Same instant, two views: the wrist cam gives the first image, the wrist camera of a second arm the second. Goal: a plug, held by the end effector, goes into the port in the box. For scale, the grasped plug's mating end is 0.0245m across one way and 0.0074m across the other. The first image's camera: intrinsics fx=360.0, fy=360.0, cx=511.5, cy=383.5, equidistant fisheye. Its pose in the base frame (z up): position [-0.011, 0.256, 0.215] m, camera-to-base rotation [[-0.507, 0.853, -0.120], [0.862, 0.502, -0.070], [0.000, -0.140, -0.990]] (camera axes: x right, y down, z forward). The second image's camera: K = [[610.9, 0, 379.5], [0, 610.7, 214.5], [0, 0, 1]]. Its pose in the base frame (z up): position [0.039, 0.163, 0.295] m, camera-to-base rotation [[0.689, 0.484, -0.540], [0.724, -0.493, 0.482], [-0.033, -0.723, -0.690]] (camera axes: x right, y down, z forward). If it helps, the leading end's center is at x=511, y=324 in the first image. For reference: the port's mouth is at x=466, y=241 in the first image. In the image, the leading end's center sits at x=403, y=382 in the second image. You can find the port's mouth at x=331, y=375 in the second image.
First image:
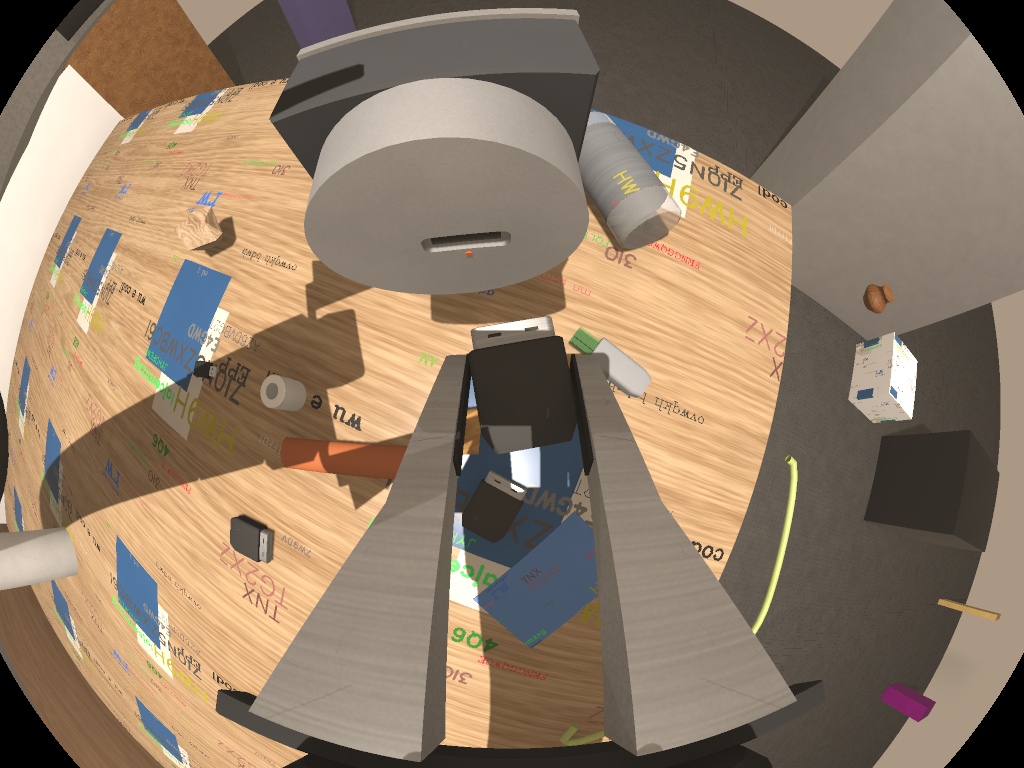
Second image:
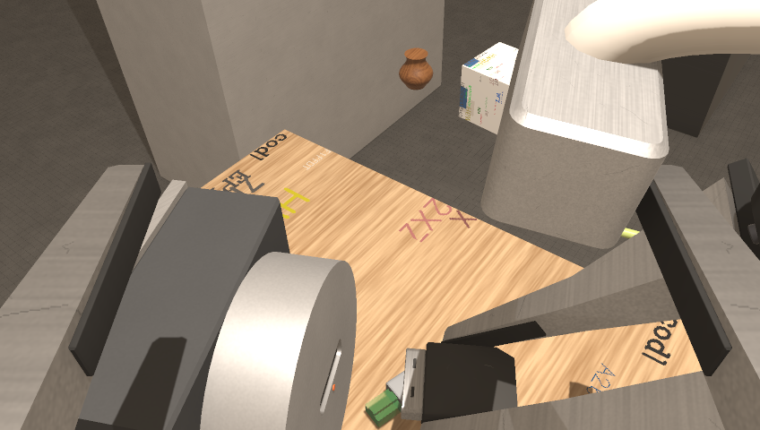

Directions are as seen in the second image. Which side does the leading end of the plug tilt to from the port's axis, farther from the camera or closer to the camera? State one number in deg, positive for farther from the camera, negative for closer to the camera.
-4

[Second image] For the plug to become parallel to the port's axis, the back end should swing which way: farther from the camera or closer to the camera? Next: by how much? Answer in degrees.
closer, 4°

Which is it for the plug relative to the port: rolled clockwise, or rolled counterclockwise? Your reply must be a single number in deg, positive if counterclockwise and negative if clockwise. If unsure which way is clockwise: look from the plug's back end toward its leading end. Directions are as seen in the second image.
0

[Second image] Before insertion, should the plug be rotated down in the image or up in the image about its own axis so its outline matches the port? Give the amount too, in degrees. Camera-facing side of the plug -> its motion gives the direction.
0°

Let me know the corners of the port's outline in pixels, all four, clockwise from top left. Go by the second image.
x=340, y=335, x=342, y=349, x=321, y=419, x=319, y=405

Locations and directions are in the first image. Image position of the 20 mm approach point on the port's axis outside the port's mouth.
x=468, y=307

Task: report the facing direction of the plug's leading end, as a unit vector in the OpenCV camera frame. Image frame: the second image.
[-0.99, -0.06, 0.09]

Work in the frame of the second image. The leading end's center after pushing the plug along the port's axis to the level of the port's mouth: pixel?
x=343, y=372

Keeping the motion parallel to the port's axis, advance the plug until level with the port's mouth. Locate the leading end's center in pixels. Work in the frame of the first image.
x=506, y=263

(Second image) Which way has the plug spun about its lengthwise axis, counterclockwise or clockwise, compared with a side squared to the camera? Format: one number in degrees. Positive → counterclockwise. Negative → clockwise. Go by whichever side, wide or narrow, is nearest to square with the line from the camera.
-31

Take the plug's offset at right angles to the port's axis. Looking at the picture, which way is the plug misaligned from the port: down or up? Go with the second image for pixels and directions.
Up

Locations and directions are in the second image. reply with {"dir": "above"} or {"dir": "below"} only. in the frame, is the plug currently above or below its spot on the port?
{"dir": "above"}

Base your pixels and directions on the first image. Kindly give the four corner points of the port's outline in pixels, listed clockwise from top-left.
x=419, y=239, x=511, y=230, x=511, y=245, x=425, y=253

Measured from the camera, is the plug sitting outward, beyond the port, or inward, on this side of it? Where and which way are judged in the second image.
Outward

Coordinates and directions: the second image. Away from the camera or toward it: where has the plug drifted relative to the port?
Away from it

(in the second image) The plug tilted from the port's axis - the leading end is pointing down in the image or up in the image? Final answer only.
down

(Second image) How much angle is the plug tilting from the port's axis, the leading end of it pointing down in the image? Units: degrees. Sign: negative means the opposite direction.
5

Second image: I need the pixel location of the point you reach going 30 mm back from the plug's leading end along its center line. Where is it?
x=493, y=389

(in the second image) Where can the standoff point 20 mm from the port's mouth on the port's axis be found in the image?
x=394, y=386

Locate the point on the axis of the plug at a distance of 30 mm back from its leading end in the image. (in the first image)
x=529, y=424

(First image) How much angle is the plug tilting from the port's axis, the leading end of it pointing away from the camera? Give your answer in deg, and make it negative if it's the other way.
-1

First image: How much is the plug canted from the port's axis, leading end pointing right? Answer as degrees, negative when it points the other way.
-6

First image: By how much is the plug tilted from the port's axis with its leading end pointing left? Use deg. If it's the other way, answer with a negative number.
6
